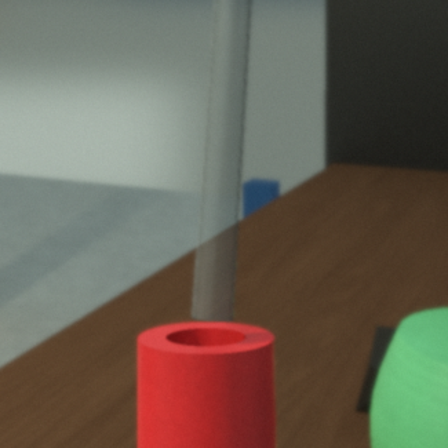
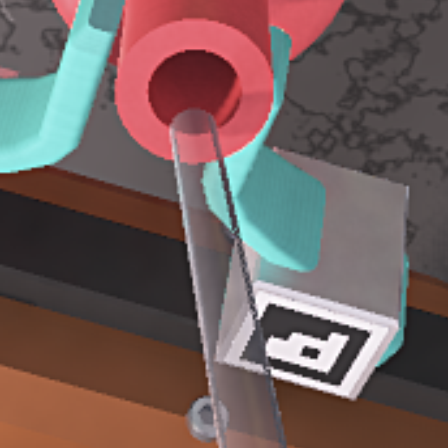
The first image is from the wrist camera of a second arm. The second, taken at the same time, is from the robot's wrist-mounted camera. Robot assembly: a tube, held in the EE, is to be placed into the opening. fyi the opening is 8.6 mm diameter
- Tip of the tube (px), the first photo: x=212, y=318
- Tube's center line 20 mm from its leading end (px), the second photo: x=216, y=251

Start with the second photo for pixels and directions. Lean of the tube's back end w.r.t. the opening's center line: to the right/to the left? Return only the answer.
Right
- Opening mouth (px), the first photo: x=205, y=336

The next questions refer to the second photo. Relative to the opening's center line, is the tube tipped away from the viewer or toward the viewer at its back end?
Toward

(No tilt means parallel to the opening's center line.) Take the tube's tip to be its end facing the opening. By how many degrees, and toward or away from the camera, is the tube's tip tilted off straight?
3 degrees, away from the camera.
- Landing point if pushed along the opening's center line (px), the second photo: x=193, y=117
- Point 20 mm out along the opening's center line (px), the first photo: x=203, y=146
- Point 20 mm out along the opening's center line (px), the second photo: x=191, y=216

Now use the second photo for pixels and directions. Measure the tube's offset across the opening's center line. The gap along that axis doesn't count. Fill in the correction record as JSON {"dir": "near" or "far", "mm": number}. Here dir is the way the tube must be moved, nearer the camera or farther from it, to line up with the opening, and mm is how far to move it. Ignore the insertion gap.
{"dir": "near", "mm": 2.5}

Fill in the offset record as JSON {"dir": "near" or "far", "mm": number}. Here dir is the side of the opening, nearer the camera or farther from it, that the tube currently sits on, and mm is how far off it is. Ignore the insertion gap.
{"dir": "far", "mm": 2.5}
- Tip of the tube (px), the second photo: x=193, y=130
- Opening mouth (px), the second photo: x=194, y=92
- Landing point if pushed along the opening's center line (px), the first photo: x=212, y=342
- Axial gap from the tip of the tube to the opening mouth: 2.3 mm
